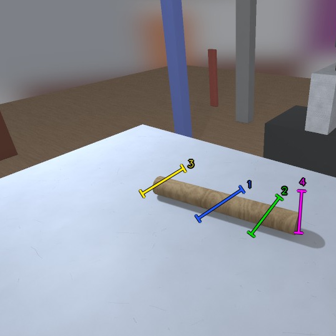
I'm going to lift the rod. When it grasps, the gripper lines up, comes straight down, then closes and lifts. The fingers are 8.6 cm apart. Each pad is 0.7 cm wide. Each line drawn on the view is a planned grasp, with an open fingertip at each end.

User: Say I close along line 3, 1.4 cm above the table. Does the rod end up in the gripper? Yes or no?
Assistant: No
